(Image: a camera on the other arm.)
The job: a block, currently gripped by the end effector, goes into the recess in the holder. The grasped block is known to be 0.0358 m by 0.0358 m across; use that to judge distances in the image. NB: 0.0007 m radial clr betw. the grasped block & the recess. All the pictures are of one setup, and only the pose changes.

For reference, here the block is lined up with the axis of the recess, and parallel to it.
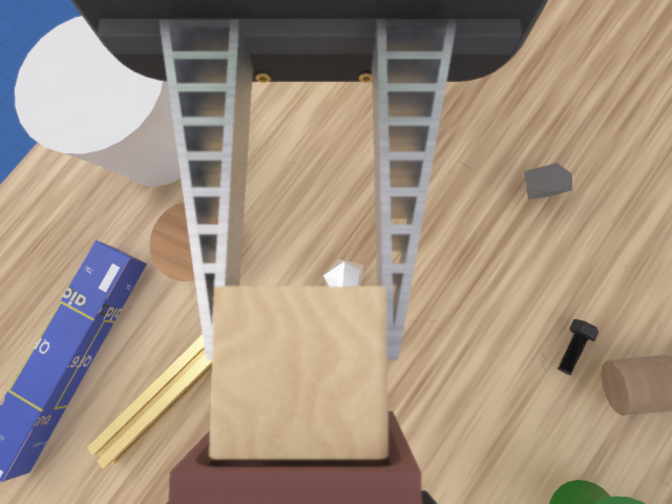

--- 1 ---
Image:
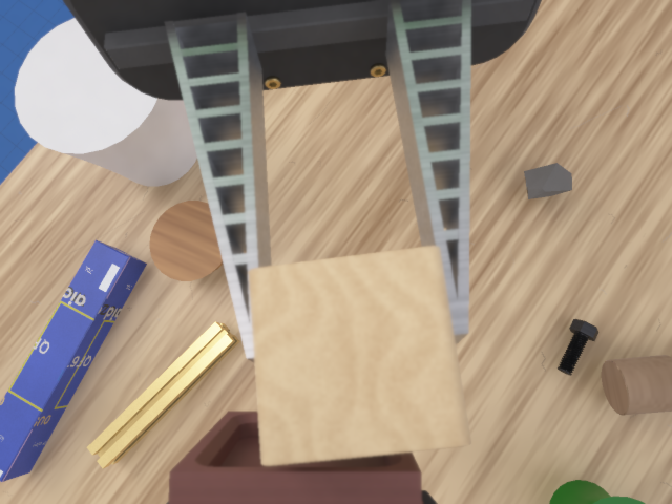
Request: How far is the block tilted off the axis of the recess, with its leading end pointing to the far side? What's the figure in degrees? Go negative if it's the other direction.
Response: -7
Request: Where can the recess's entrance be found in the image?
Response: [304, 435]
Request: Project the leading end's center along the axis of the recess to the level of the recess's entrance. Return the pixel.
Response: [368, 457]

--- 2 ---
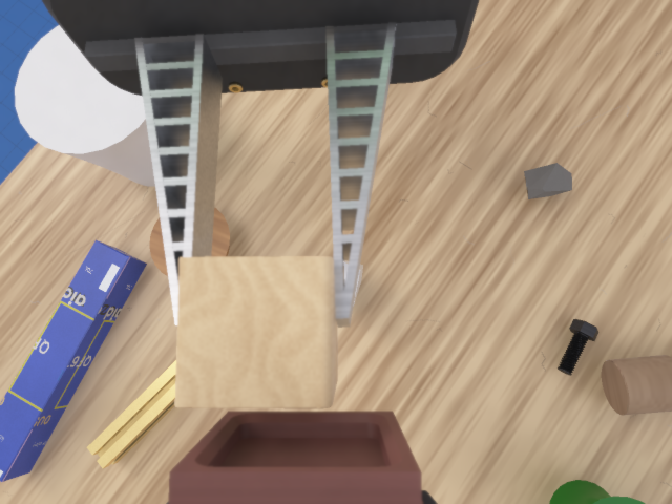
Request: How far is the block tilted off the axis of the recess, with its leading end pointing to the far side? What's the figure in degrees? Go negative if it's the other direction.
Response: 0
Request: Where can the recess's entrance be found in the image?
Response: [304, 435]
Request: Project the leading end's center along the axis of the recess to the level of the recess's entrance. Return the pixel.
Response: [265, 422]

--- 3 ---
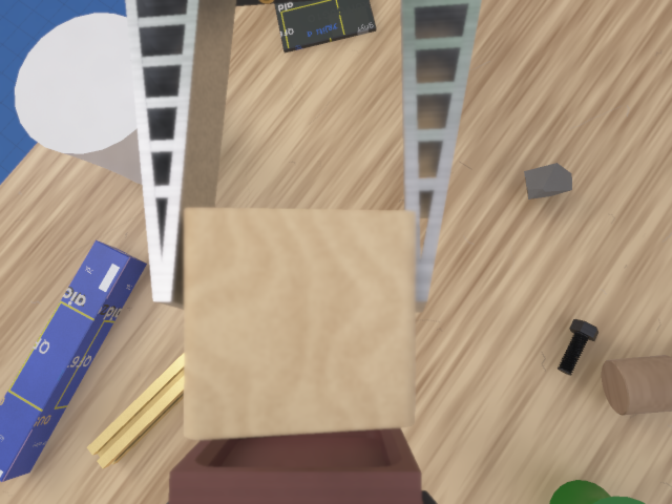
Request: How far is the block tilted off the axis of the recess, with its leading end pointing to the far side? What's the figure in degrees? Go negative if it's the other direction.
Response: 6
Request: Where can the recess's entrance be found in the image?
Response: [304, 435]
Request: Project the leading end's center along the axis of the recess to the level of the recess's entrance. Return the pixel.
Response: [295, 471]

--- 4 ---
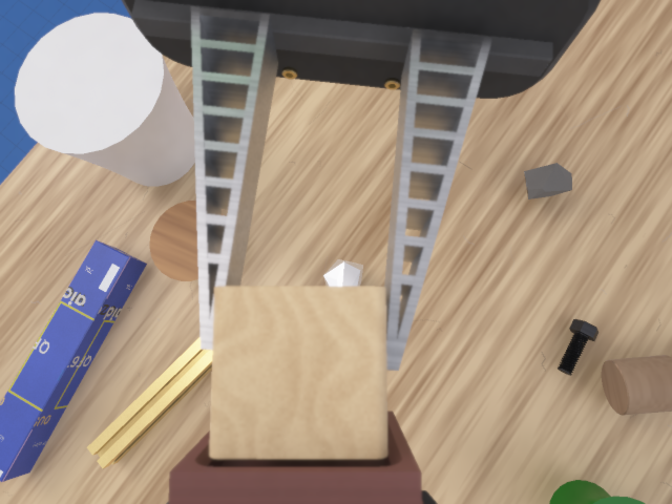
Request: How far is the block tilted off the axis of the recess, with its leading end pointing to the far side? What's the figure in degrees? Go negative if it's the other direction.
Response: 0
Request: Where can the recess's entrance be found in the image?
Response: [304, 435]
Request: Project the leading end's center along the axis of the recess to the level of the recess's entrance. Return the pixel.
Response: [304, 435]

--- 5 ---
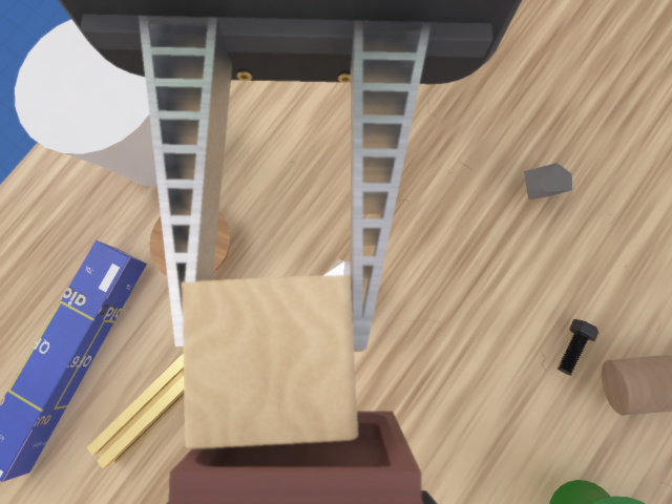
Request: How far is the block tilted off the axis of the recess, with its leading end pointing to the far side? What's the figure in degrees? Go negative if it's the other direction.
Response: 2
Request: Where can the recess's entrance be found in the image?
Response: [304, 435]
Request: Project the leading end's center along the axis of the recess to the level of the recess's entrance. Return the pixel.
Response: [279, 431]

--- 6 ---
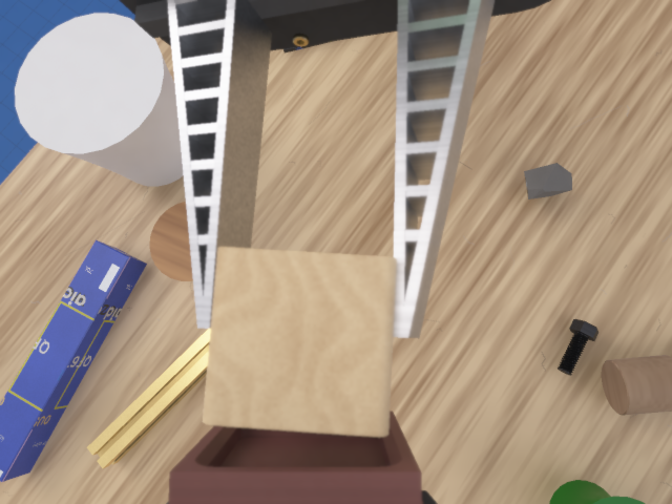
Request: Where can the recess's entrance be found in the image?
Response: [304, 435]
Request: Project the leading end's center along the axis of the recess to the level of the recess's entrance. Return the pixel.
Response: [302, 441]

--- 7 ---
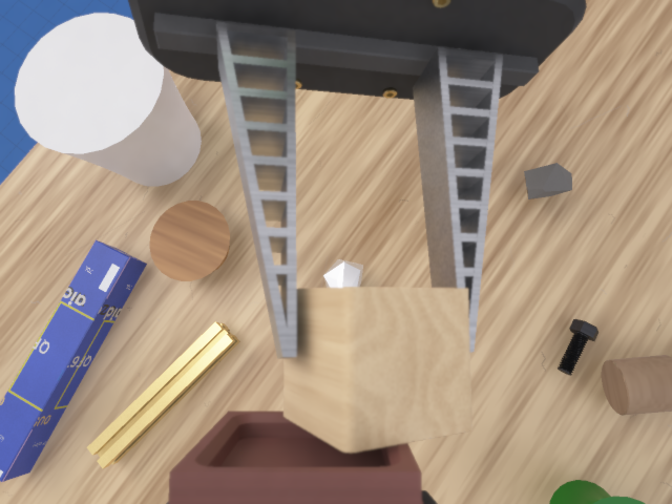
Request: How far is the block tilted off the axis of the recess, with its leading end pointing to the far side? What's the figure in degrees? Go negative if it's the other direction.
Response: 0
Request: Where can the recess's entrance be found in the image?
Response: [304, 435]
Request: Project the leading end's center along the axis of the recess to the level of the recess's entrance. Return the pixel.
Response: [372, 424]
